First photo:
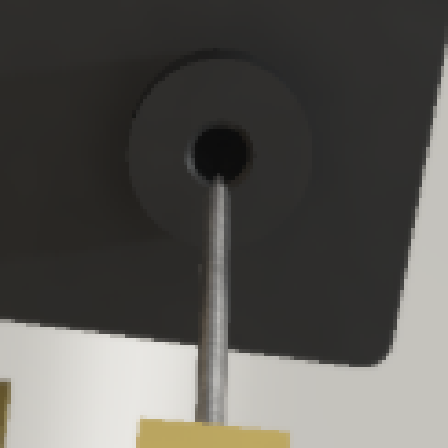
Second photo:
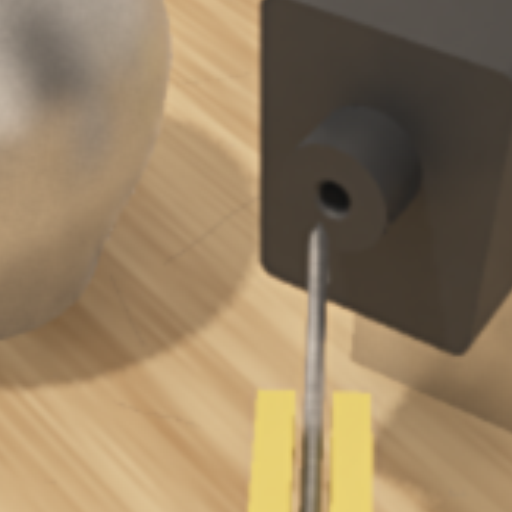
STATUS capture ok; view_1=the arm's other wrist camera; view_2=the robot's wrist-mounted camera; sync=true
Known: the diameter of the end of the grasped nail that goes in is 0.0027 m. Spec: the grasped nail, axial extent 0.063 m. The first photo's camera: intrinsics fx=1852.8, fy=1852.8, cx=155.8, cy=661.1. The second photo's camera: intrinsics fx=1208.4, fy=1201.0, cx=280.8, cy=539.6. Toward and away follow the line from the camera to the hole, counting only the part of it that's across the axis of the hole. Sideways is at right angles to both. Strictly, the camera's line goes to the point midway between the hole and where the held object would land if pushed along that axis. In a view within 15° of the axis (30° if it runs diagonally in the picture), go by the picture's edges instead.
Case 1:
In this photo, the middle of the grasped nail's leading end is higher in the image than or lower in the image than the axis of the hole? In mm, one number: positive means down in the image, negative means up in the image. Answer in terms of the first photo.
1.2
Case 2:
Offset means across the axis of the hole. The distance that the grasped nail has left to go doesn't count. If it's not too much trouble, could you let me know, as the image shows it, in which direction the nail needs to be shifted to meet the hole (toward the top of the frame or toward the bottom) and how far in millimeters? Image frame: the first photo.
Toward the top of the frame, 1.2 mm
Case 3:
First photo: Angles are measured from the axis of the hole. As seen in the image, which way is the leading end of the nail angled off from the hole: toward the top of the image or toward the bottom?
top
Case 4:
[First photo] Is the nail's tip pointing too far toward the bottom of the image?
No
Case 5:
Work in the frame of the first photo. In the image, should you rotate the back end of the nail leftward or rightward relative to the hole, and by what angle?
Rightward, 2°
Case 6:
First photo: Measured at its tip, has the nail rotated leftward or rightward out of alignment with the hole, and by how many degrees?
Rightward, 2°
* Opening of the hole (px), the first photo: (219, 155)
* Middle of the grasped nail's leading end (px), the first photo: (218, 175)
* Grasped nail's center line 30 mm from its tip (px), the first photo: (211, 387)
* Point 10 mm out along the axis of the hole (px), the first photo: (221, 169)
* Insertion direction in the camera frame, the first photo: [0.01, -0.39, 0.92]
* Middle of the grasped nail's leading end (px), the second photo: (320, 223)
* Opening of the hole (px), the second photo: (332, 199)
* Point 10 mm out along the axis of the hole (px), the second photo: (298, 235)
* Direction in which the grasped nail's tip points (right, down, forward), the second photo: [0.04, -0.79, 0.61]
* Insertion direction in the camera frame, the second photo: [0.53, -0.68, 0.51]
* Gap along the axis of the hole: 5.8 mm
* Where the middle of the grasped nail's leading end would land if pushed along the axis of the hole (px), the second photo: (339, 202)
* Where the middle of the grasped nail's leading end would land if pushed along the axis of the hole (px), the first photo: (217, 167)
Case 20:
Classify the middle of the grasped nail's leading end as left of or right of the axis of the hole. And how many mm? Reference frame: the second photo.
Right, 1.1 mm
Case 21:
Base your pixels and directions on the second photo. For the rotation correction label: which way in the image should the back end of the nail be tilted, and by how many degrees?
Left, 24°
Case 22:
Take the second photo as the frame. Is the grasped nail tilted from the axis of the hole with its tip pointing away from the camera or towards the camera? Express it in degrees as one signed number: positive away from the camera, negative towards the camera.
18
